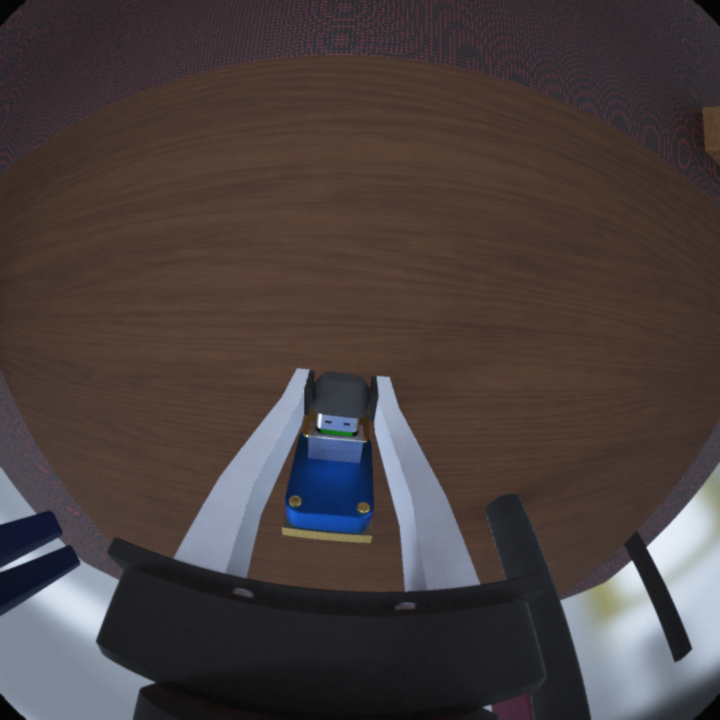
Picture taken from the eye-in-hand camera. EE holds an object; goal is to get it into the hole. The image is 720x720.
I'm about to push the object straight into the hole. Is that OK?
Yes. It's lined up and straight, so push it straight in.
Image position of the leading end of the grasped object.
(336, 426)
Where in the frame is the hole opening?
(336, 430)
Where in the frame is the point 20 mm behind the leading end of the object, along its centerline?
(341, 396)
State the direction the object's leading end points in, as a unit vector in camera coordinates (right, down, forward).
[-0.14, 0.87, 0.47]
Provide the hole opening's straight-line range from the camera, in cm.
16.3 cm
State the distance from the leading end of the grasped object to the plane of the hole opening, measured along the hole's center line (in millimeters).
2.5
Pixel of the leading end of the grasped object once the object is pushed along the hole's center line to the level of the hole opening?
(336, 430)
